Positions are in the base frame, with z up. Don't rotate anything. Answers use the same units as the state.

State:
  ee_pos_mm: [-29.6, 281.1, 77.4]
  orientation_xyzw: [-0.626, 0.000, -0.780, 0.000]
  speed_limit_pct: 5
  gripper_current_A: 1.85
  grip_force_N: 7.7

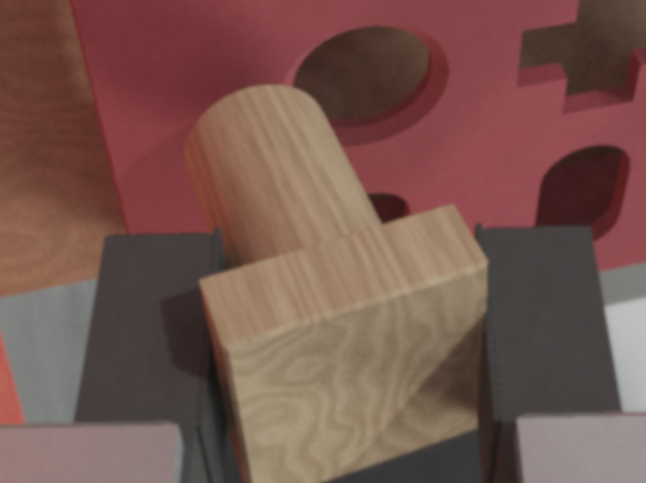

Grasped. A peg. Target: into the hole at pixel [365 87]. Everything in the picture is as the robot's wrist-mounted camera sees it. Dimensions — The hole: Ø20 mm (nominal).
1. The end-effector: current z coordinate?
77.4
